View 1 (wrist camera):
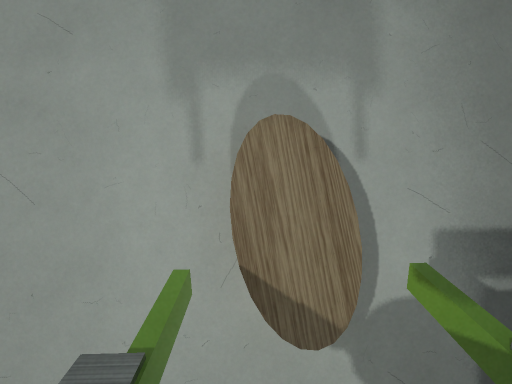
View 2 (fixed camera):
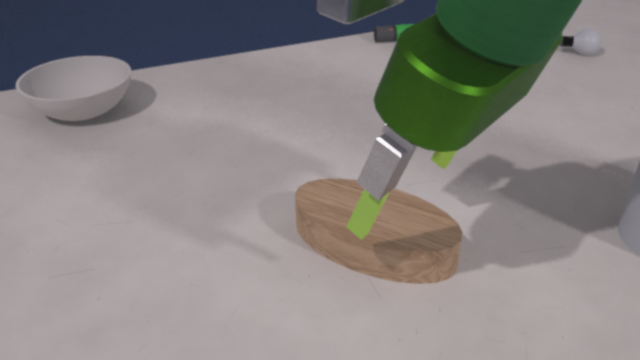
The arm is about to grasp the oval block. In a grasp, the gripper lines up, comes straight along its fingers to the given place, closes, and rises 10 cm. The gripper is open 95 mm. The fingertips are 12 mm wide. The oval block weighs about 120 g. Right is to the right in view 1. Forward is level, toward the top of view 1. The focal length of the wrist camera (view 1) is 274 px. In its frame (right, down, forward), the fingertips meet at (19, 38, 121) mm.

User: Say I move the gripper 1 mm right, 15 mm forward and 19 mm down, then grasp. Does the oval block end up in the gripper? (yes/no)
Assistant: no
